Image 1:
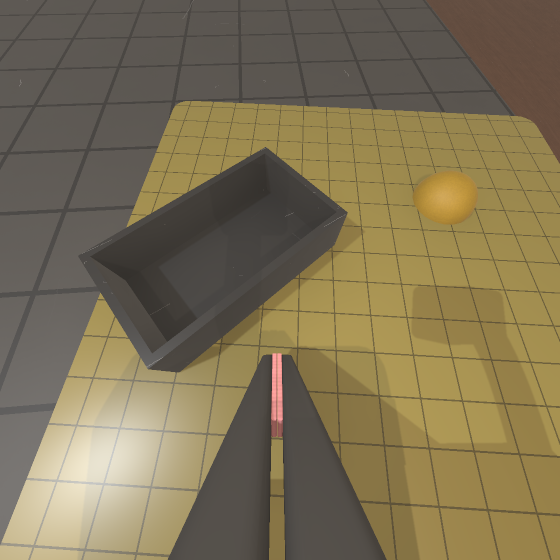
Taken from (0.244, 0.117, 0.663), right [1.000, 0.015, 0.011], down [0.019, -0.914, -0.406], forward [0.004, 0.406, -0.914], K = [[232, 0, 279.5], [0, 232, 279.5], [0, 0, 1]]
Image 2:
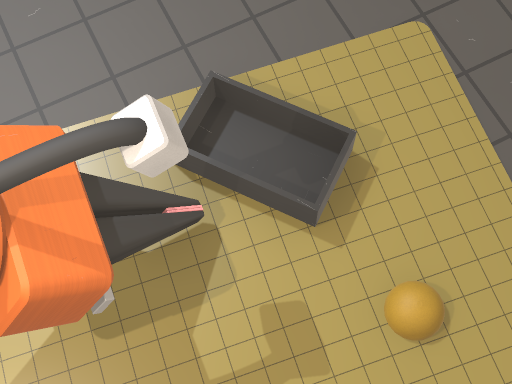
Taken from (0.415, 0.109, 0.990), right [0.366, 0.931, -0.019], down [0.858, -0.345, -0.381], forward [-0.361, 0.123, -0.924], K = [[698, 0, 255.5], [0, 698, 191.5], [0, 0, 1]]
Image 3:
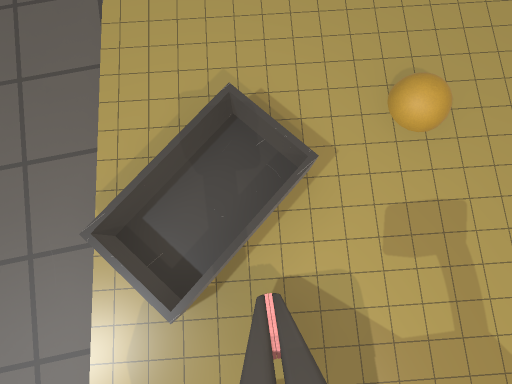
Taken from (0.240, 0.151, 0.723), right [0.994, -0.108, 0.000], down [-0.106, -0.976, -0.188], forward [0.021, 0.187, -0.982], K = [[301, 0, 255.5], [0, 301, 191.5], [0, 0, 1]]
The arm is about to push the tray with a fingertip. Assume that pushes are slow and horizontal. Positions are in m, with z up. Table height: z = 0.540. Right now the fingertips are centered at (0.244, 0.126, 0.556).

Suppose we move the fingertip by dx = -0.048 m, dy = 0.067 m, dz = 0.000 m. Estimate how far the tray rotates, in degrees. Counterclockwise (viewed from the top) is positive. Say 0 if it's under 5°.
-36
